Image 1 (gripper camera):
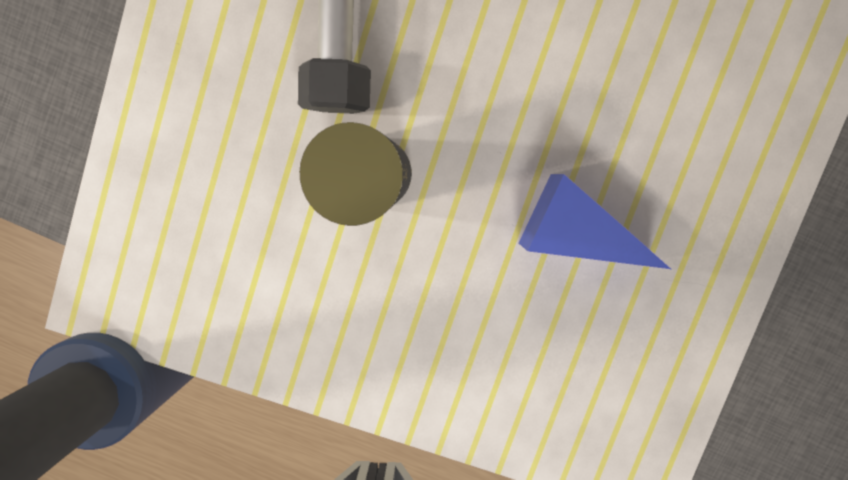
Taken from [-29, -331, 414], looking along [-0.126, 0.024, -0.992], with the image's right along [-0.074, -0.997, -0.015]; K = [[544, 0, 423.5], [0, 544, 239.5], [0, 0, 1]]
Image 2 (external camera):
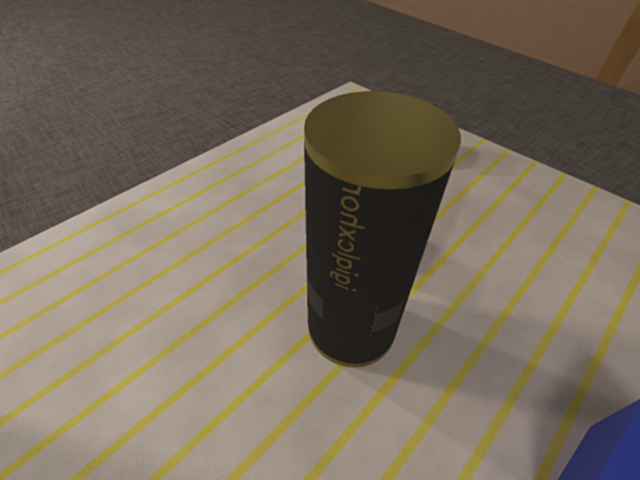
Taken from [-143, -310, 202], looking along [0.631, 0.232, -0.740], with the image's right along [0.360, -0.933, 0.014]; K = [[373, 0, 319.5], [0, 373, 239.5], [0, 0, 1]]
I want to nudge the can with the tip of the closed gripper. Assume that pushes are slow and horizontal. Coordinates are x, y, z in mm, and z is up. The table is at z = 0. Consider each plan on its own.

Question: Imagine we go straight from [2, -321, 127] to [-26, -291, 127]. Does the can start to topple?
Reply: Yes

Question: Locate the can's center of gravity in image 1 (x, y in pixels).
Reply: [366, 173]

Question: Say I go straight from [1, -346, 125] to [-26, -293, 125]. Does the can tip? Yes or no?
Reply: Yes
